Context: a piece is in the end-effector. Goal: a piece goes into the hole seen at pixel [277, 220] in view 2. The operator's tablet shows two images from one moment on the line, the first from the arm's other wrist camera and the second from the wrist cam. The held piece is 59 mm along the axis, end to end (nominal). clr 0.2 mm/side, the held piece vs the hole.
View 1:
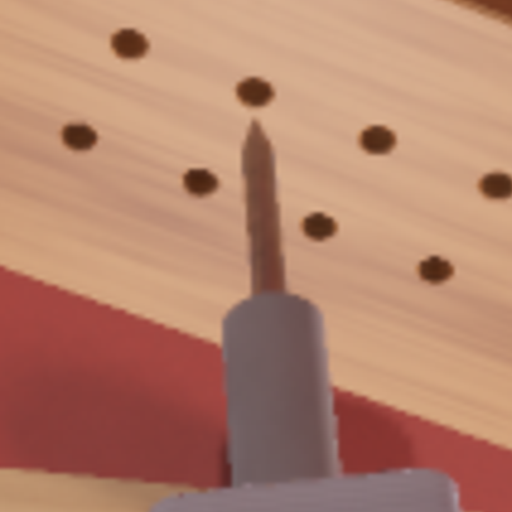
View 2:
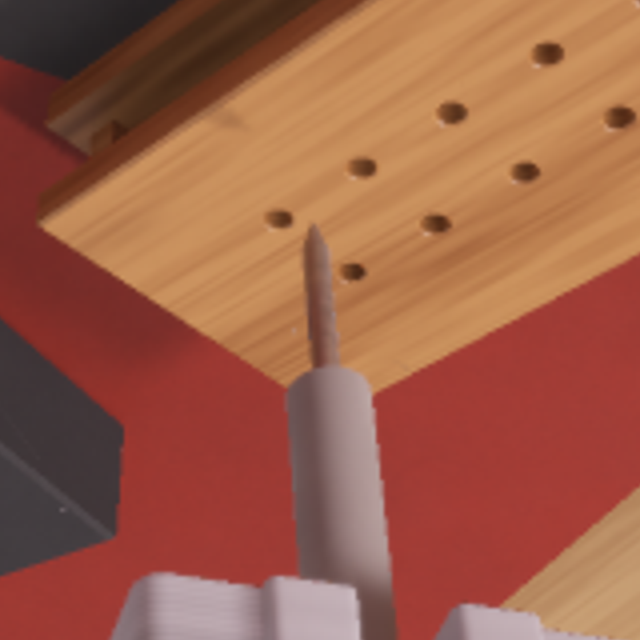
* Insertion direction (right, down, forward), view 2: [0.04, -0.81, 0.58]
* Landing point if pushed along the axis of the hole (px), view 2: (313,150)
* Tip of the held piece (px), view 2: (312,223)
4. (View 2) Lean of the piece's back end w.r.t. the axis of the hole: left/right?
Right
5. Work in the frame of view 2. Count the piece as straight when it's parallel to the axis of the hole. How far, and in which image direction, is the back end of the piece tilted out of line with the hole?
3.7° to the right
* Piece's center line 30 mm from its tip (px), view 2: (339,518)
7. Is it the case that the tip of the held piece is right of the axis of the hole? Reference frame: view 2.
Yes
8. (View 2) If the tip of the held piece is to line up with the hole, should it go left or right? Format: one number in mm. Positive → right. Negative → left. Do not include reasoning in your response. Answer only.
-2.8
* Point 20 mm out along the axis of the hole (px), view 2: (274,413)
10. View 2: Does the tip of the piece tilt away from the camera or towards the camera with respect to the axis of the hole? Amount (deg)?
Away, 6.2°
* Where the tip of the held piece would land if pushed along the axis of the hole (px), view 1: (262,41)
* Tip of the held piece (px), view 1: (254,118)
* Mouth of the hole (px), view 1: (128,45)
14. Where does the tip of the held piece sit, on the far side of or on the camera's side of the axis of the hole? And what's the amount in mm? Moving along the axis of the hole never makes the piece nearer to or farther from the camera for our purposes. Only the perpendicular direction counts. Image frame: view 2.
Camera's side, 8.5 mm
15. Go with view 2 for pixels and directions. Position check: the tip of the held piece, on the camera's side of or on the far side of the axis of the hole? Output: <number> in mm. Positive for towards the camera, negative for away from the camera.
8.5
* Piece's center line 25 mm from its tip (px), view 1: (280,410)
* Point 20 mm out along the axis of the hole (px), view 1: (96,252)
